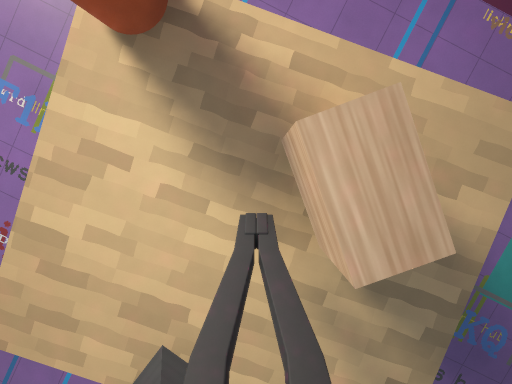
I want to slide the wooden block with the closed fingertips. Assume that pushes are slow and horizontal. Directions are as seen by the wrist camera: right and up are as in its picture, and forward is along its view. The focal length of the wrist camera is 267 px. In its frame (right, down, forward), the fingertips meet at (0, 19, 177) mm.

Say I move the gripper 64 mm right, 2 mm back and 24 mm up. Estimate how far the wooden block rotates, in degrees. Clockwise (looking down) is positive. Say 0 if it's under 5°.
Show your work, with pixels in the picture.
The push goes from (256, 221) to (354, 184).
In the picture, it goes mostly right.
The center of mass is at (350, 184).
The push's line passes through the center of mass.
Pushing right, through the center of mass, slides it with almost no turn.
Answer: 0

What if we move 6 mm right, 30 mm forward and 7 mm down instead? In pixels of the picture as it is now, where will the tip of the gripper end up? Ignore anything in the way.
(264, 225)

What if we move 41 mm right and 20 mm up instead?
(318, 190)

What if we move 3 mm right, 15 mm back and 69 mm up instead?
(261, 109)
